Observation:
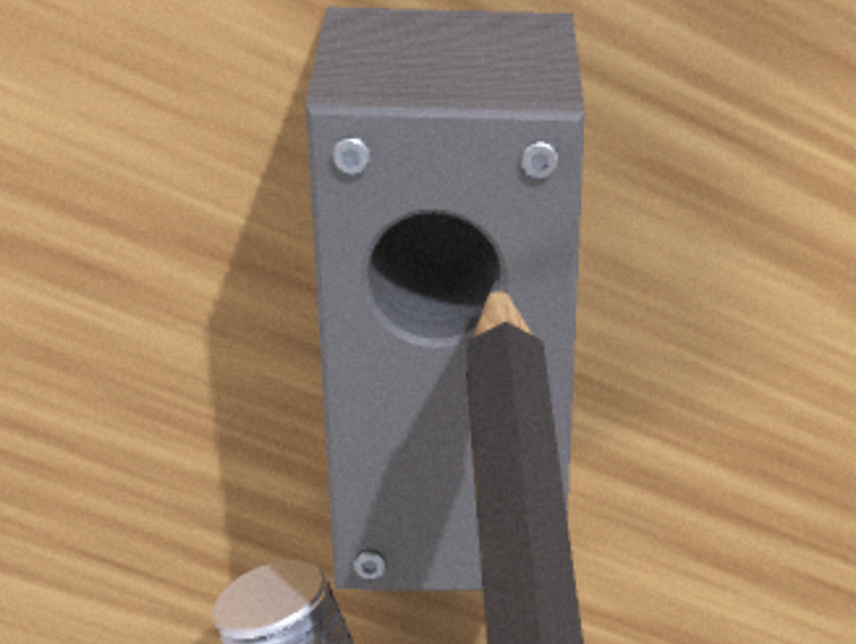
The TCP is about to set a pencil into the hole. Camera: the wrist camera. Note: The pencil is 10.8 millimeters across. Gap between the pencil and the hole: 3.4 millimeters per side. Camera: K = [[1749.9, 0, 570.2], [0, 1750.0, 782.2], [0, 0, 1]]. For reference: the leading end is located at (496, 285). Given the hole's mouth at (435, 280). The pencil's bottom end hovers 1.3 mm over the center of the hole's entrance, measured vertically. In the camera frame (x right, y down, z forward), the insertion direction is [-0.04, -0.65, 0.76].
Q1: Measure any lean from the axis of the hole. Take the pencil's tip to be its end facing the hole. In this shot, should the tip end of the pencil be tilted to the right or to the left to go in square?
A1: It should be tilted to the right.

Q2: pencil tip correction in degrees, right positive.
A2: 3

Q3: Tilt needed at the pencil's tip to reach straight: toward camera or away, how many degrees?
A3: Away, 5°
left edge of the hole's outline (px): (367, 277)
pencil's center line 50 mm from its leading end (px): (521, 518)
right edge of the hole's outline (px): (501, 282)
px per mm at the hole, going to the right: 7.6
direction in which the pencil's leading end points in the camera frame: [-0.08, -0.72, 0.69]
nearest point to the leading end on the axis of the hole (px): (434, 284)
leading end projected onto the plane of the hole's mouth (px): (496, 280)
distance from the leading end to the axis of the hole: 8.1 mm
